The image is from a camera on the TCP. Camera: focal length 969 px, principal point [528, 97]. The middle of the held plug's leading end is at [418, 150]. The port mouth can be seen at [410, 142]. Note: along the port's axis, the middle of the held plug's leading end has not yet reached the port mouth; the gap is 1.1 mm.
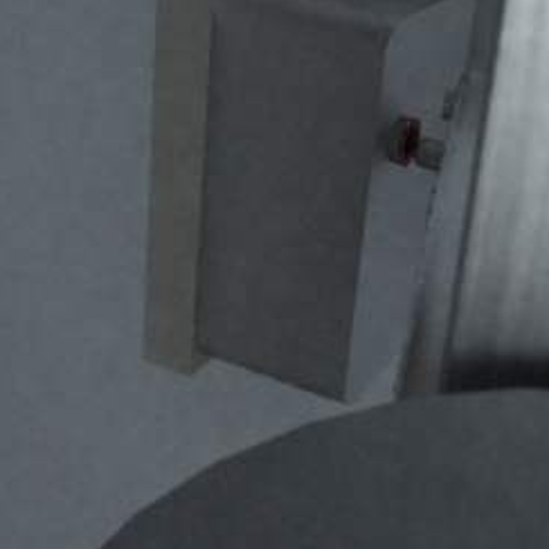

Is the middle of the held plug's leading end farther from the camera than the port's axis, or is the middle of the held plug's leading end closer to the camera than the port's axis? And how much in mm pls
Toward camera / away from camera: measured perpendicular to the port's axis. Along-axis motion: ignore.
Farther, 2 mm

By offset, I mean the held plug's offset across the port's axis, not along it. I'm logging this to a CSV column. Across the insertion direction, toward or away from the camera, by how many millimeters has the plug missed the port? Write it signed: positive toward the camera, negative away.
-2

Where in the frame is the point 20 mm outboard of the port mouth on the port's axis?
[514, 171]

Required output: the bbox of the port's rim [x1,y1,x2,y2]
[402, 126, 417, 158]

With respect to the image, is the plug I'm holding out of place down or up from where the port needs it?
down

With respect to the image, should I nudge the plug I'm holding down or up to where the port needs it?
up

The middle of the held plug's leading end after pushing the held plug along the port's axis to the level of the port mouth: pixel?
[412, 148]

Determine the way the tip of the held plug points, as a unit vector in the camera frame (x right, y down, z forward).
[-0.93, -0.27, 0.24]

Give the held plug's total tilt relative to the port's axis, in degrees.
1°
